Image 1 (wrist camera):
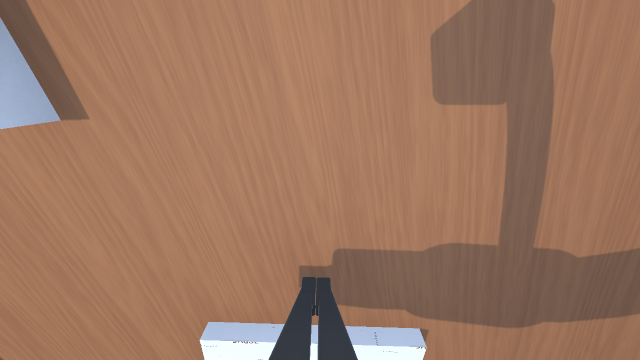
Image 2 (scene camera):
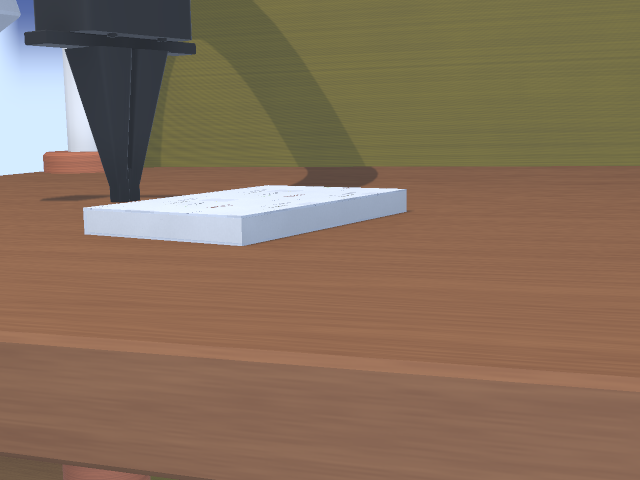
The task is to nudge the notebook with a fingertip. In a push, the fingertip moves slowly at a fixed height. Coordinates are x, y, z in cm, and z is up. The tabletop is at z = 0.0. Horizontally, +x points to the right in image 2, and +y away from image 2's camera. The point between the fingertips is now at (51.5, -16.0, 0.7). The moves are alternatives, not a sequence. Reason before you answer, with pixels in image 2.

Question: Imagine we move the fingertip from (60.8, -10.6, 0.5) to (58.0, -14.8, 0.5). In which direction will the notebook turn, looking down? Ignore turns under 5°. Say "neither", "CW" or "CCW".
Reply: Center of mass: (257, 209)
Path: (307, 192) to (254, 199)
Looking along the push, its line passes 3.7 cm right of the center of mass.
Pushing on the right turns it counterclockwise.
Answer: CCW

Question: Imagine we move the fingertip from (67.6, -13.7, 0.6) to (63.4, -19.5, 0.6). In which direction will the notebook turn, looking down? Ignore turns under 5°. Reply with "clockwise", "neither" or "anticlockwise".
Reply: Center of mass: (257, 209)
Path: (434, 193) to (362, 204)
Looking along the push, its line passes 3.2 cm left of the center of mass.
Pushing on the left turns it clockwise.
Answer: clockwise

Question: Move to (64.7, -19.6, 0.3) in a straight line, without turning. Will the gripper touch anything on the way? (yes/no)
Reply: Path of the gripper's tip: (125, 201) to (388, 211)
Height above the table: 0.7 cm to 0.3 cm
After 4.2 cm, a finger hits the notebook at (196, 194).
Answer: yes

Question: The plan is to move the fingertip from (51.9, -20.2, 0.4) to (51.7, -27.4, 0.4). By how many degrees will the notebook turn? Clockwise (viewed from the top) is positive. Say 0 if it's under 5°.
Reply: Center of mass: (257, 209)
Path: (115, 214) to (66, 234)
Looking along the push, its line passes 6.7 cm right of the center of mass.
Pushing on the right turns it counterclockwise.
Answer: -10

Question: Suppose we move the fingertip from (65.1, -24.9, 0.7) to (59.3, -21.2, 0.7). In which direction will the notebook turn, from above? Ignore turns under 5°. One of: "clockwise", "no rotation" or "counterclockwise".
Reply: Center of mass: (257, 209)
Path: (407, 213) to (272, 207)
The line of the push goes through the center of mass.
That leaves almost no lever to turn it.
Answer: no rotation
